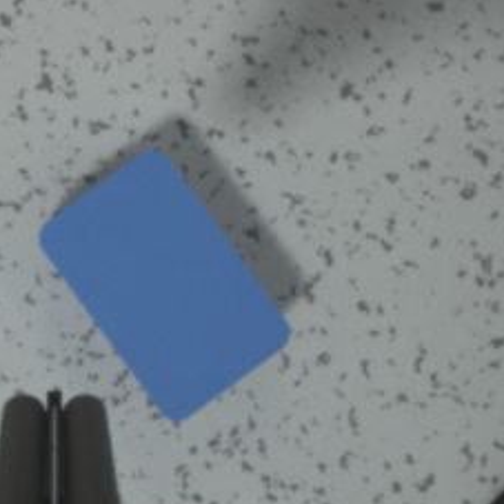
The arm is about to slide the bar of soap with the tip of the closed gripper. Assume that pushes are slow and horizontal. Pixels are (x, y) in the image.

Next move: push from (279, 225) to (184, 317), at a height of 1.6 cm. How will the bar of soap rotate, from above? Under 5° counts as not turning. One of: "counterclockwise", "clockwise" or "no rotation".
clockwise
